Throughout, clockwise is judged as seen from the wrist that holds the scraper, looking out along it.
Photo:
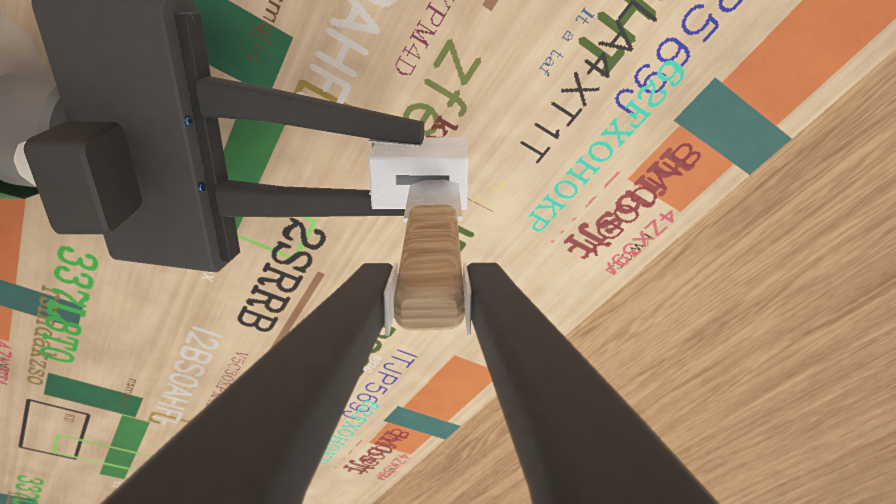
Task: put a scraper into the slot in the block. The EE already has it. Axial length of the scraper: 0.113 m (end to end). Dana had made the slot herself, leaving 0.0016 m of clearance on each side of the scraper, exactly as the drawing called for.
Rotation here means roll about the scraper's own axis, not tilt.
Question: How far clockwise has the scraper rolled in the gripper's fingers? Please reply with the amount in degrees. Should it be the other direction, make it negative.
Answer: -2
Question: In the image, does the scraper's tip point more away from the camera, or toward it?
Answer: away
